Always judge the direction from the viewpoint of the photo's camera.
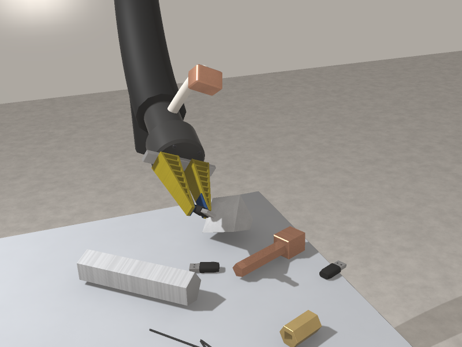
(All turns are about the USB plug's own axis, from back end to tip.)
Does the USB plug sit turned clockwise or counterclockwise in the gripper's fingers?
clockwise
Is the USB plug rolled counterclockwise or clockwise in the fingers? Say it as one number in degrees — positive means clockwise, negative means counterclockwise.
+19
